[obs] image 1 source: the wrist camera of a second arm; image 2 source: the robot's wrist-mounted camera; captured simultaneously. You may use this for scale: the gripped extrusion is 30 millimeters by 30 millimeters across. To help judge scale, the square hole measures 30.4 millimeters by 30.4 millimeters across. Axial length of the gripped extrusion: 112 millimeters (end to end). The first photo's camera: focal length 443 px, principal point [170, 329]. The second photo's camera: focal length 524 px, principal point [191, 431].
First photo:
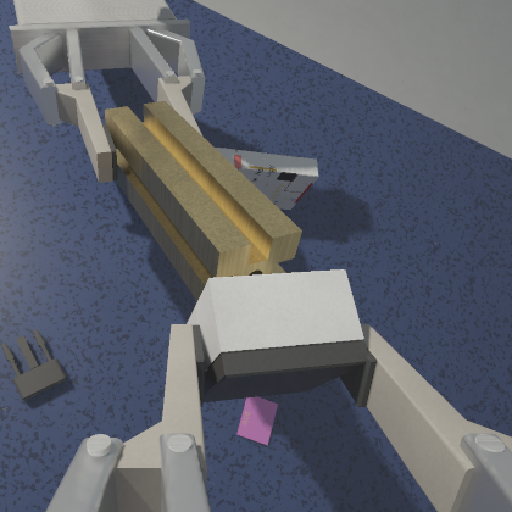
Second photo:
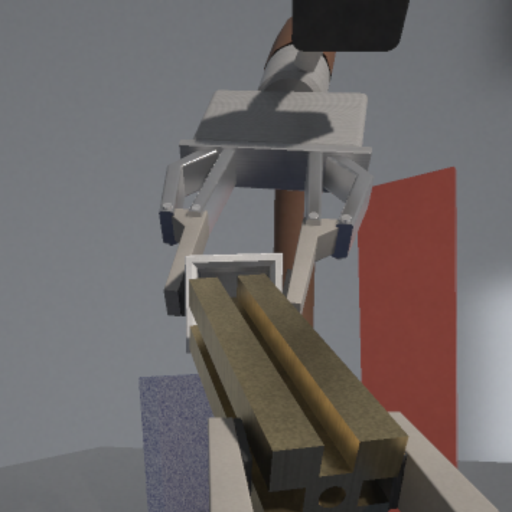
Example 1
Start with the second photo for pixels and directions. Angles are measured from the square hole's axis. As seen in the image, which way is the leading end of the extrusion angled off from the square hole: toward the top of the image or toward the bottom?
top
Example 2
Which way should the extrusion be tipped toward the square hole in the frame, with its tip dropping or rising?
dropping
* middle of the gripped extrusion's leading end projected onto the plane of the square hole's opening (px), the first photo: [259, 304]
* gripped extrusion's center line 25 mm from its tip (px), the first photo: [219, 236]
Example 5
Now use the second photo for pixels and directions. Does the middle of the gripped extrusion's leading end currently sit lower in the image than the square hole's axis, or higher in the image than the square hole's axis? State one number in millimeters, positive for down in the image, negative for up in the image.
+4.2
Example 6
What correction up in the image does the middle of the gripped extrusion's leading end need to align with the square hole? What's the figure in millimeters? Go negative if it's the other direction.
+4.2
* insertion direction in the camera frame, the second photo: [0.10, -0.18, 0.98]
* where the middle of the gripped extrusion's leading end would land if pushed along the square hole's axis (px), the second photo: [227, 314]
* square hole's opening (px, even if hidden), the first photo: [256, 300]
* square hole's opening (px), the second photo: [233, 304]
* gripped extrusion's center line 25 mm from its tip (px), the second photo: [241, 339]
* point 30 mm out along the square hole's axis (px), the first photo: [240, 218]
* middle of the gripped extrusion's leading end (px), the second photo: [226, 313]
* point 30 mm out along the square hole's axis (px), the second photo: [231, 299]
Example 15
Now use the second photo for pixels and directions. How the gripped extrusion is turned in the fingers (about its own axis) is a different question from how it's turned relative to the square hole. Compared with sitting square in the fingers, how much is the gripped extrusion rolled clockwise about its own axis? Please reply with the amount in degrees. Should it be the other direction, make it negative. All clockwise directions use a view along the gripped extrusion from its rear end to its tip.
+1
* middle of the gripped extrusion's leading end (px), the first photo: [254, 277]
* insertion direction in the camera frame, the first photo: [0.13, 0.94, -0.31]
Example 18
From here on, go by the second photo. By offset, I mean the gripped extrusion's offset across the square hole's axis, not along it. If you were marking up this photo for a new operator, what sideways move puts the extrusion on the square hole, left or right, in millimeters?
Right, 2.4 mm
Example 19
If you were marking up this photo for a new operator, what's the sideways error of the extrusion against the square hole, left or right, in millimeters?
Left, 2.4 mm
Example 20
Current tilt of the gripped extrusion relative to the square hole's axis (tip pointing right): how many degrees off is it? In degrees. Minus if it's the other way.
-14
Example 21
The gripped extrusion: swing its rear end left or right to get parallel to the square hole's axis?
left
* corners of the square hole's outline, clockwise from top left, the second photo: [196, 267], [270, 265], [269, 340], [197, 341]
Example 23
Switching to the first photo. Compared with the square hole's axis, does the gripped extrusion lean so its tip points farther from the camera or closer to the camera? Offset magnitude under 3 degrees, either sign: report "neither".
closer
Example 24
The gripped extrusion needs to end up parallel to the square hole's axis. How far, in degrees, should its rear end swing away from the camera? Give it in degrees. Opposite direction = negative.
-18
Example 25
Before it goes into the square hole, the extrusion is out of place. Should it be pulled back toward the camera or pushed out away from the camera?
Pulled back
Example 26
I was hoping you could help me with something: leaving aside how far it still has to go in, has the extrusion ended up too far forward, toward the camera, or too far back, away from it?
back
